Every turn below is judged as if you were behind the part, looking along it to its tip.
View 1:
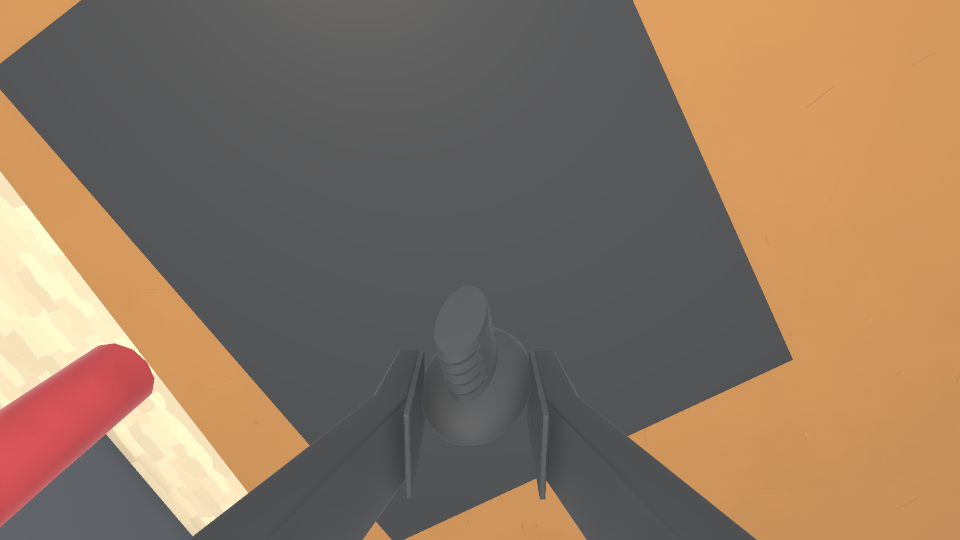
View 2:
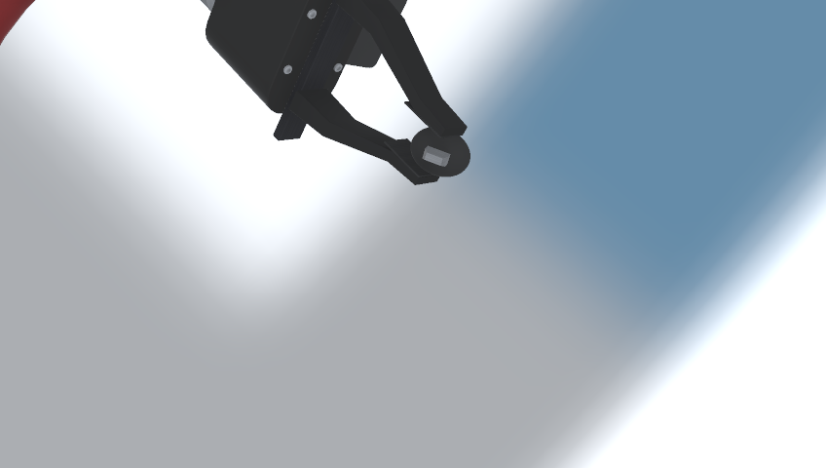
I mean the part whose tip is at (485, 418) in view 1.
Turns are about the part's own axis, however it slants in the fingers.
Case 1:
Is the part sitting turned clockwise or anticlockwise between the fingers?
clockwise
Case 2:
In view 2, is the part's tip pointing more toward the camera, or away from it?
toward
